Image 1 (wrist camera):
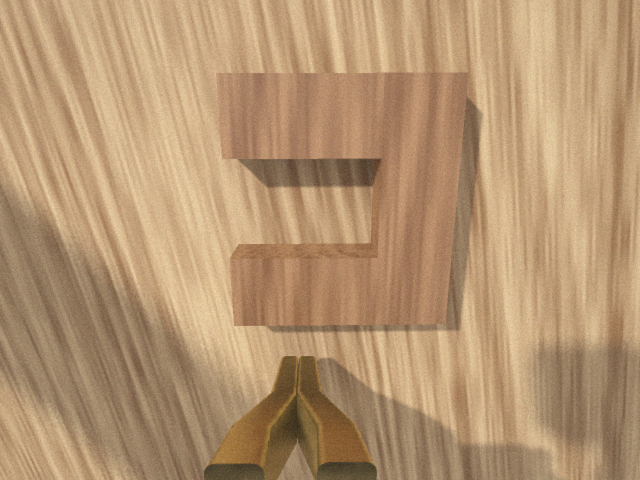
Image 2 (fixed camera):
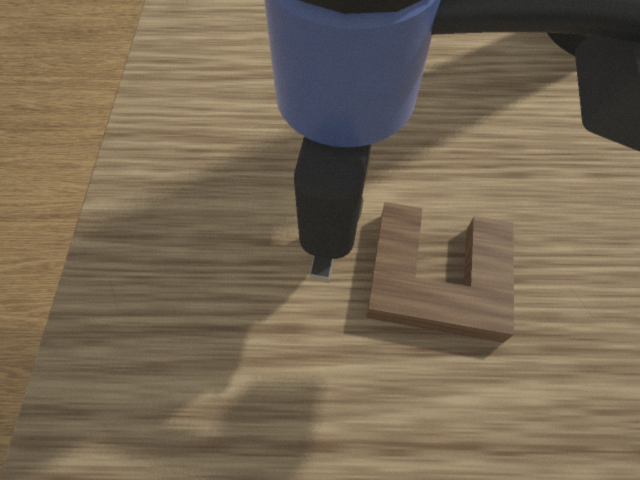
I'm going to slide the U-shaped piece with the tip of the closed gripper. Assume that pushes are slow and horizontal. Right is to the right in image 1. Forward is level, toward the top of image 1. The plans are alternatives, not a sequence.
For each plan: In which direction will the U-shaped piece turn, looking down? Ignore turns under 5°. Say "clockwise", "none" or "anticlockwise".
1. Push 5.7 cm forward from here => clockwise
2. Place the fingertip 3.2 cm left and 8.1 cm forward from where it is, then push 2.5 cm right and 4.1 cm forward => clockwise
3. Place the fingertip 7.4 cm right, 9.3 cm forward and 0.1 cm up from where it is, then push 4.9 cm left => anticlockwise
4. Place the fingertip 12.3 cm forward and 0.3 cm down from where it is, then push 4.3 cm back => anticlockwise
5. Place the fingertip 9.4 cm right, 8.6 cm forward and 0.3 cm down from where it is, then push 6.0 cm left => anticlockwise
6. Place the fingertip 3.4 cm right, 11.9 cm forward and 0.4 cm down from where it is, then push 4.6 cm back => clockwise
